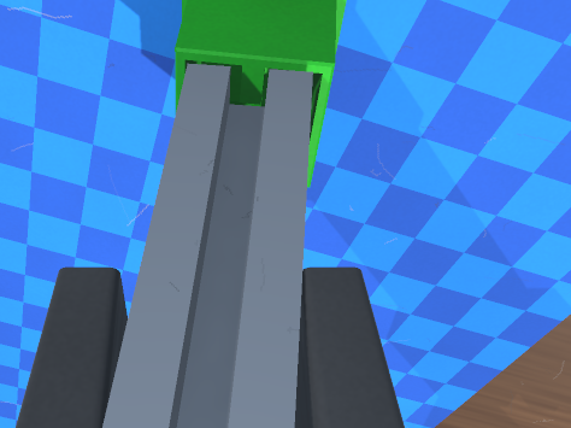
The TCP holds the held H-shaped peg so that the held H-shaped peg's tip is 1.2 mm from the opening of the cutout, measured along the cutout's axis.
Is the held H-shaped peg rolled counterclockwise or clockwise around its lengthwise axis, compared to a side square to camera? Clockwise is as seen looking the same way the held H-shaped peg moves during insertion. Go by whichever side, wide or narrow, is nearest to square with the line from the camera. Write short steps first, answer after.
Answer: Across its leading end, its midline runs from (196, 113) to (299, 120)
Square to the camera, that would run from (196, 110) to (298, 123)
So it's rolled about 4° counterclockwise
Answer: Counterclockwise

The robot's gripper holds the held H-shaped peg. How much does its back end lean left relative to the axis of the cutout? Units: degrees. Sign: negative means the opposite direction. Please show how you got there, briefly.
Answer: Leading end at (247, 116)
50 mm back along its center line: (212, 374)
If it were straight, that would be at (212, 374)
The difference has a component of 0.0 px left
At about 8.31 px/mm, that's 0.0 / 8.31 = 0.0 mm
Its back end leans asin(0.0 / 50) = 0° that way
Answer: 0

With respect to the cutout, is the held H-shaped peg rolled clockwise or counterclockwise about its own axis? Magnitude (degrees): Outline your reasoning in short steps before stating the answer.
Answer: Across its leading end, its midline runs from (196, 113) to (299, 120)
Matched to the cutout, that would run from (196, 111) to (298, 122)
So it's rolled about 2° counterclockwise
Answer: Counterclockwise, 2°

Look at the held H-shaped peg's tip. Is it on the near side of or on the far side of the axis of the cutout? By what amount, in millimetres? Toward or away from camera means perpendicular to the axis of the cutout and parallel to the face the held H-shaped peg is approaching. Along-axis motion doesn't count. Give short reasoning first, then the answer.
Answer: Leading end at (247, 116), cutout at (248, 124)
Gap along the axis ≈ 1.2 mm
Pushed straight in, it lands at (248, 112)
Its miss has a component of 12.5 px to the near side
Scale that way ≈ 5.2 px/mm
Offset = 12.5 / 5.2 = 2.4 mm
Answer: Near side, 2.4 mm
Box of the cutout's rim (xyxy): [184, 61, 322, 179]
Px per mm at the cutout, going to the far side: 5.1
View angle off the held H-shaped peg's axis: 36°
